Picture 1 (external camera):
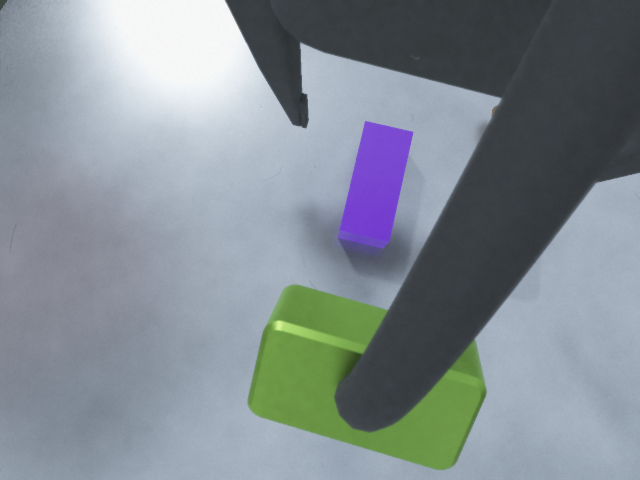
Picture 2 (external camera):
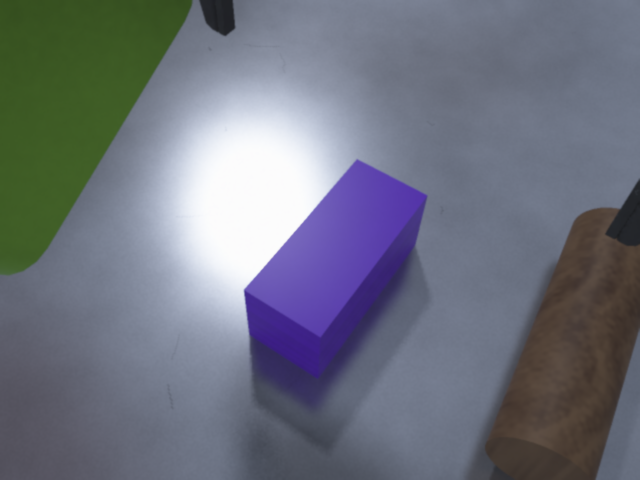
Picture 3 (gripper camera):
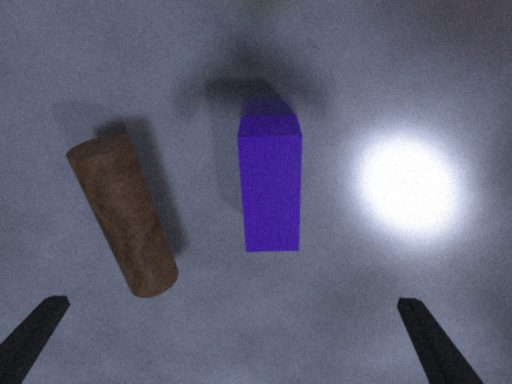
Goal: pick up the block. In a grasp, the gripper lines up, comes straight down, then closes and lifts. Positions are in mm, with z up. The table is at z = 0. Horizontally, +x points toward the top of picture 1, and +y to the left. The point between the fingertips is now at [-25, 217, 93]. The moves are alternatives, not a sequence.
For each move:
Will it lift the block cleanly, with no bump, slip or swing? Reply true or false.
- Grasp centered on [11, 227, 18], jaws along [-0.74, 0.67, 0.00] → false
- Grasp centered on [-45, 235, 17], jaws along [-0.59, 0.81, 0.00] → false
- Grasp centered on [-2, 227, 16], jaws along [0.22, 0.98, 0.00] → true
